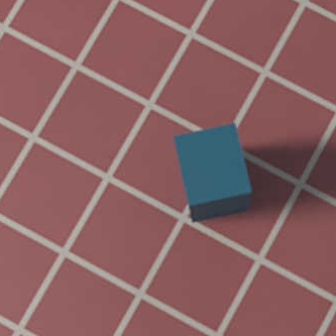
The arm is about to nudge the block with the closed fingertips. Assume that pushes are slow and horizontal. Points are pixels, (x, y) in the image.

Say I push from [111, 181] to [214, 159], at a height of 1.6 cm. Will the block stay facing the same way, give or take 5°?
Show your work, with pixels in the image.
In the image, it goes mostly right.
The center of mass is at [212, 175].
The push's line passes above the center of mass.
Pushing right, above the center of mass, turns it clockwise.
Answer: No
